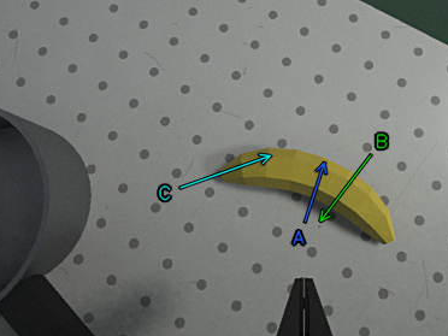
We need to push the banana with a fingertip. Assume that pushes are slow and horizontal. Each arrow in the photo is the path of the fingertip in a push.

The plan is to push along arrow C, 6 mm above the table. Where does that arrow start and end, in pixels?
From [180, 187] to [270, 155]

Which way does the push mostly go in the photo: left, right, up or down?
right

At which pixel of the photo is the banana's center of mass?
[313, 183]

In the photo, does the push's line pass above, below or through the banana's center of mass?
Above it

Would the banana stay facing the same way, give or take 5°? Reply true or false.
false
